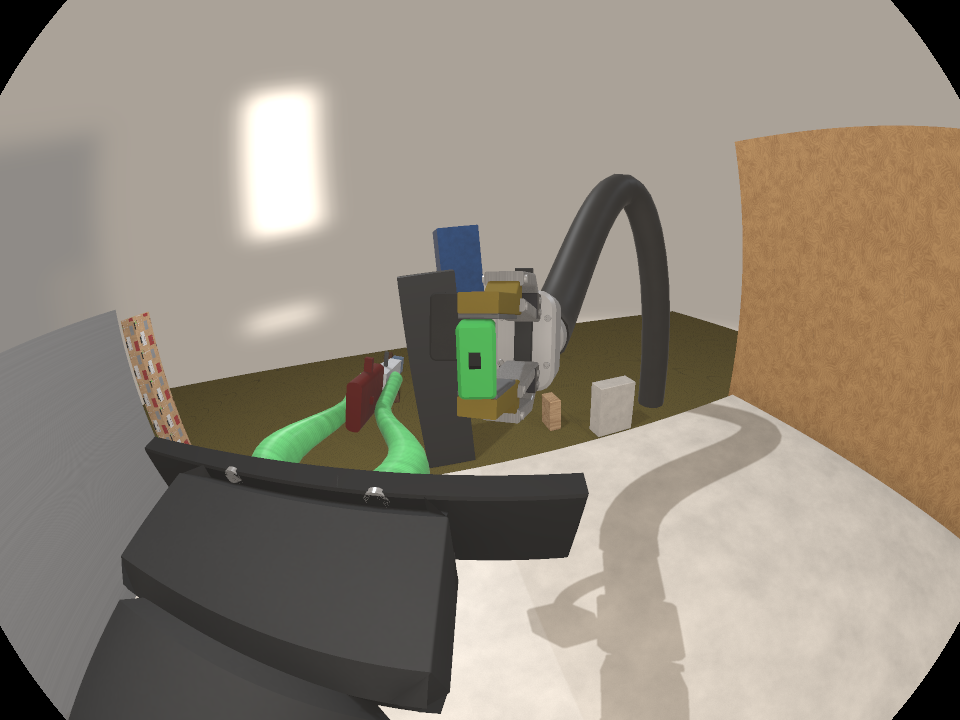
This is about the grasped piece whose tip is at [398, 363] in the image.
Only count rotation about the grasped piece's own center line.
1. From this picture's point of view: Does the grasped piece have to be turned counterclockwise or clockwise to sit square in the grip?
Counterclockwise
